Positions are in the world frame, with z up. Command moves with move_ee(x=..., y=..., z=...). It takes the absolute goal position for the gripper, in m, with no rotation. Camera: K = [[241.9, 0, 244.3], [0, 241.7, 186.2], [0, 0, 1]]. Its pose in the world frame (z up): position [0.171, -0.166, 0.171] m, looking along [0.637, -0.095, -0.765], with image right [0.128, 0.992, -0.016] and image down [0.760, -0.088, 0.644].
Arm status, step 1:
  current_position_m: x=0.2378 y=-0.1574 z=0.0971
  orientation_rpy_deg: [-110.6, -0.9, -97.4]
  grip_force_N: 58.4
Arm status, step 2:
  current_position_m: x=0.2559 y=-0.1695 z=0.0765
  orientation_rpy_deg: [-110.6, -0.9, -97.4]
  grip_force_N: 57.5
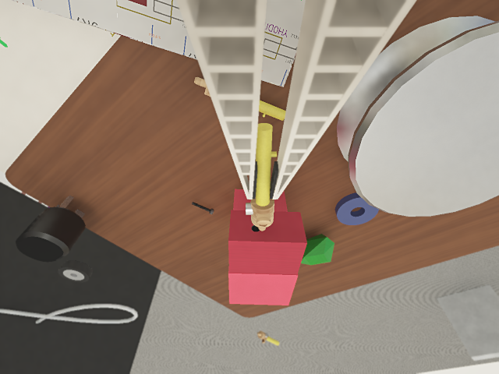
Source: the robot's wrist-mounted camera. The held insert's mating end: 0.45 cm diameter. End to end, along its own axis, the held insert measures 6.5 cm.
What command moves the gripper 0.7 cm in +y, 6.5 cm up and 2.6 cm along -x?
move_ee(x=0.2299, y=-0.1625, z=0.1415)
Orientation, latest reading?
[-110.6, -0.9, -97.4]
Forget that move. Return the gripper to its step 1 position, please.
move_ee(x=0.2378, y=-0.1574, z=0.0971)
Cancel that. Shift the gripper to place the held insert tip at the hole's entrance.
move_ee(x=0.2577, y=-0.1734, z=0.0744)
